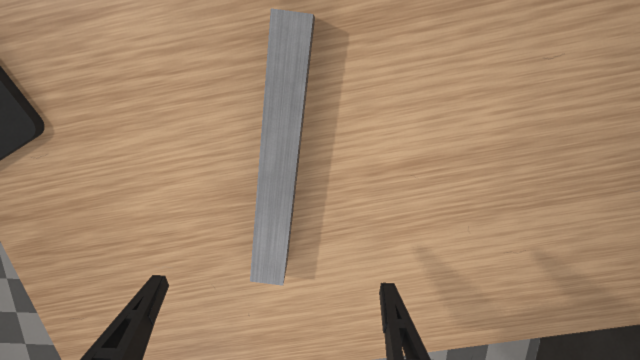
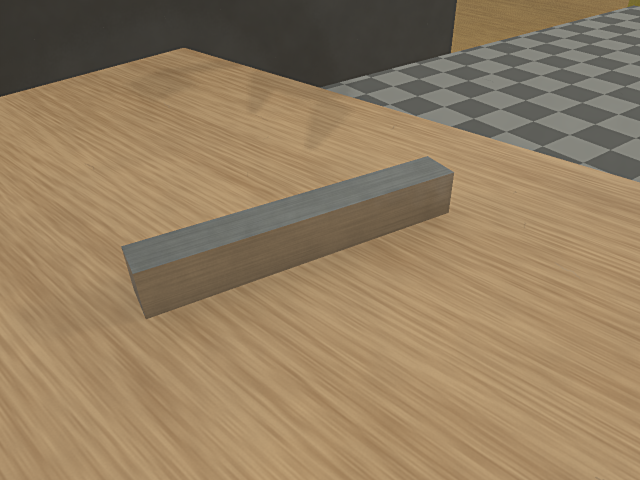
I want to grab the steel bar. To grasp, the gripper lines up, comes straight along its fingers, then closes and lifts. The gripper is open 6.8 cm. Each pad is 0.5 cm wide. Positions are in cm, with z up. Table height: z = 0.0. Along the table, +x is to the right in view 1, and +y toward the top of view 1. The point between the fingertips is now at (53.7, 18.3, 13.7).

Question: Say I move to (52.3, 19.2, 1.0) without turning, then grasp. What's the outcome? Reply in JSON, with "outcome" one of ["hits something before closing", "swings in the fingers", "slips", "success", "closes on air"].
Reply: {"outcome": "success"}

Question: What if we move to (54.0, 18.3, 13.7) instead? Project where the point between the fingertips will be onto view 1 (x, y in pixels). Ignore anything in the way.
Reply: (281, 284)

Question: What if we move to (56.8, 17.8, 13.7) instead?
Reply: (368, 299)
